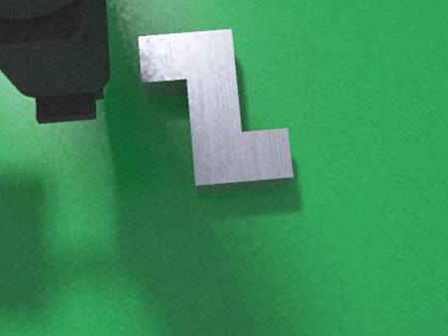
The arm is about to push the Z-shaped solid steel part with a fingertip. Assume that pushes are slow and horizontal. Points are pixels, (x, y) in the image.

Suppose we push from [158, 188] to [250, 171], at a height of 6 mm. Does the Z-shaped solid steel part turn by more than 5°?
Yes.
